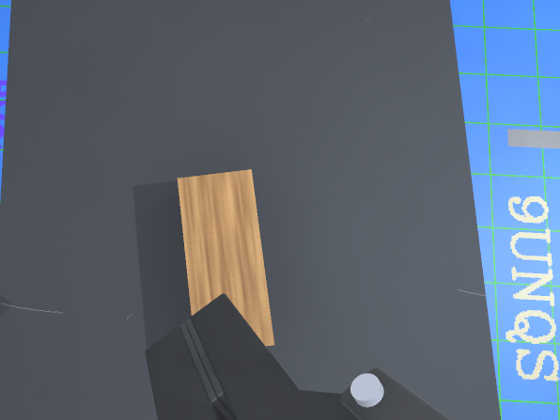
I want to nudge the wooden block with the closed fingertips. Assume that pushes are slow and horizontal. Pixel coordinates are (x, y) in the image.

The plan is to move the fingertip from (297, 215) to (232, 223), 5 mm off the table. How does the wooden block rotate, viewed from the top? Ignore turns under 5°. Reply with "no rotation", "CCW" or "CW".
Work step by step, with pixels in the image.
In the image, it goes mostly left.
The center of mass is at (225, 259).
The push's line passes above the center of mass.
Pushing left, above the center of mass, turns it counterclockwise.
Answer: CCW
